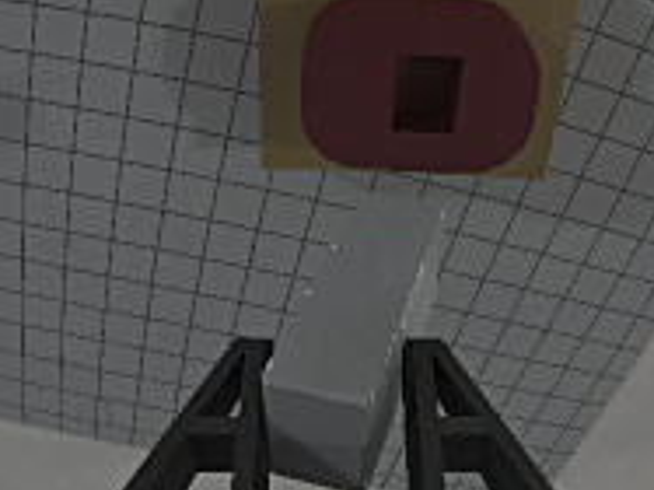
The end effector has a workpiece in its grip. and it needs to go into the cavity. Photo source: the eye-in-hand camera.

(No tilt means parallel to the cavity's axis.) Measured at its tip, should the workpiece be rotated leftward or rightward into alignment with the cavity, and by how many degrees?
Leftward, 16.5°
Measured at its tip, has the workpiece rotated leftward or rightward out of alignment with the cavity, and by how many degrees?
Rightward, 16.5°
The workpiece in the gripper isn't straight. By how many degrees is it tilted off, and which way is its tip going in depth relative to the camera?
4.4°, tip away from the camera
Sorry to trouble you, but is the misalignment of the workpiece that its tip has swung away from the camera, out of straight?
Yes
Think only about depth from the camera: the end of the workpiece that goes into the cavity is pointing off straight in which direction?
Away from the camera
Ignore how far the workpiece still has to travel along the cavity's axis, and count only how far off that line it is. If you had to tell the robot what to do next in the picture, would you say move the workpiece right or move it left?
I'd say move it right.
